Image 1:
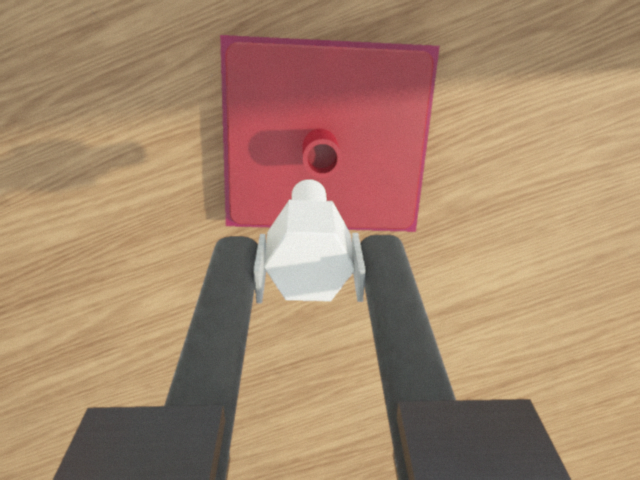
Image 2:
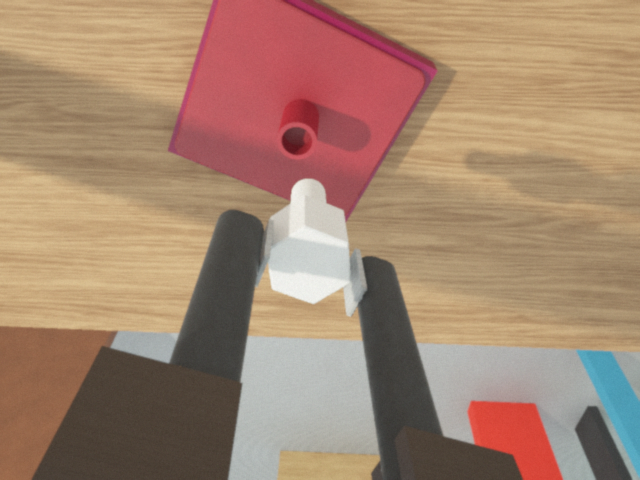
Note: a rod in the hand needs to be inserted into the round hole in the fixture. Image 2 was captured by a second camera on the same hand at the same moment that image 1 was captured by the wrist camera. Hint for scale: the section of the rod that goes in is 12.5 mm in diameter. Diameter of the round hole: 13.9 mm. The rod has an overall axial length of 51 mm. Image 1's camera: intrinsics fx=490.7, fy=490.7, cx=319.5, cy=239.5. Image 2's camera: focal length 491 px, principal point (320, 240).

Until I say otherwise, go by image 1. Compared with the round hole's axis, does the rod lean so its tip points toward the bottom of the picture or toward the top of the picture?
up
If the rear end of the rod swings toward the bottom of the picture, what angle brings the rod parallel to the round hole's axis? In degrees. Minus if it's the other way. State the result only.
-7
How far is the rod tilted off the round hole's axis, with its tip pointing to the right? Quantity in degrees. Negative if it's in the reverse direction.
+1
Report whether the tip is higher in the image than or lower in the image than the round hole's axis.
lower
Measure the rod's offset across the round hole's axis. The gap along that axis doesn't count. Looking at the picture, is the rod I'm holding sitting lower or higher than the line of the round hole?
lower
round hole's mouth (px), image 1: (322, 158)
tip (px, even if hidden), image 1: (308, 193)
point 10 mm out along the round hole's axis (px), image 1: (323, 164)
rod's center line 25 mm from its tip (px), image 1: (309, 225)
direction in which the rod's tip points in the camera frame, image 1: [-0.03, -0.50, 0.87]
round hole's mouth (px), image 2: (296, 141)
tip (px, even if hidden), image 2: (308, 192)
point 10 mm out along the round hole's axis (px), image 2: (295, 151)
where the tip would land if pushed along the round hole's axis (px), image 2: (313, 141)
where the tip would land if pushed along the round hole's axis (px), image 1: (307, 165)
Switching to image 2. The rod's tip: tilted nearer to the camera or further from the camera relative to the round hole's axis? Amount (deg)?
7 degrees further
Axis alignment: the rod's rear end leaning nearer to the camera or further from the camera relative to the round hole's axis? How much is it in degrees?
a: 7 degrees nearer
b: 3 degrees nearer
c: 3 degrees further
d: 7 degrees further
a
